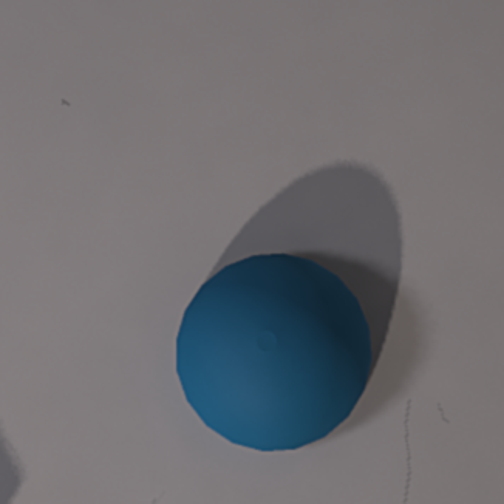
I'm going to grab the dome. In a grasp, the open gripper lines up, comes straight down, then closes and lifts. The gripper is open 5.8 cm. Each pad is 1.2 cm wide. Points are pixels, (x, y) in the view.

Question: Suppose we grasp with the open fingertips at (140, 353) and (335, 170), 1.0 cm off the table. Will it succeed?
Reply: No.
